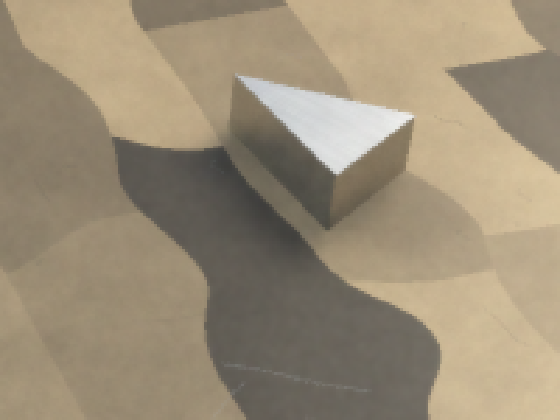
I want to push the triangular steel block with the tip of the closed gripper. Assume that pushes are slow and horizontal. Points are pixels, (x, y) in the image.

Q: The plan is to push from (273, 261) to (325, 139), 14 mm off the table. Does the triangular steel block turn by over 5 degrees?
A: Yes
